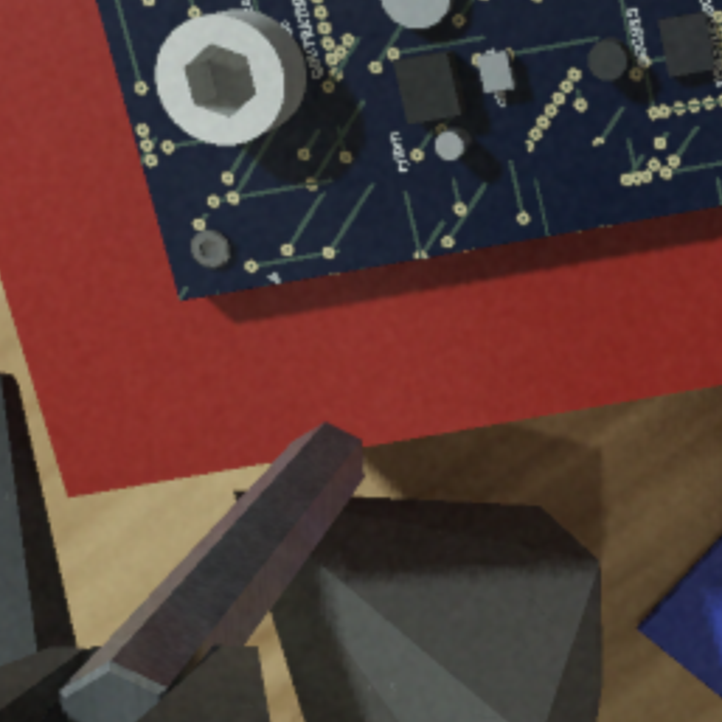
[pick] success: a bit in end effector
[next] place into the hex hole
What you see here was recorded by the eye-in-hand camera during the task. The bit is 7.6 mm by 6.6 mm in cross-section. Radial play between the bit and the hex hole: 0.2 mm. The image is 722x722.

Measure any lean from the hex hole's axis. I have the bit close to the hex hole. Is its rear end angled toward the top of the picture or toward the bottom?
Top
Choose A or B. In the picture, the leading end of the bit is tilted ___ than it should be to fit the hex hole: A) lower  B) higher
A
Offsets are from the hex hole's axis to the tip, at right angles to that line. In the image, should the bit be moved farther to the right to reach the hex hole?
No
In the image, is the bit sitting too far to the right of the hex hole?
Yes
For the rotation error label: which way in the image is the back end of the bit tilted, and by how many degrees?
Right, 2°
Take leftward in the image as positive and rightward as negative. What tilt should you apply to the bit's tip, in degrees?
-2°
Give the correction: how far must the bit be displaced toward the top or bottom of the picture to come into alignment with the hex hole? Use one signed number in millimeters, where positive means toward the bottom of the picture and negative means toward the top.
-33.4 mm
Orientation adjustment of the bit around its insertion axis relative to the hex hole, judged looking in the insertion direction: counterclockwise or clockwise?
counterclockwise
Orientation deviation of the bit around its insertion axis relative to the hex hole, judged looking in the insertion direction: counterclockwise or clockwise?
clockwise
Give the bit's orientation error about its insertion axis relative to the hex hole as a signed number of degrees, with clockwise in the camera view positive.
9°
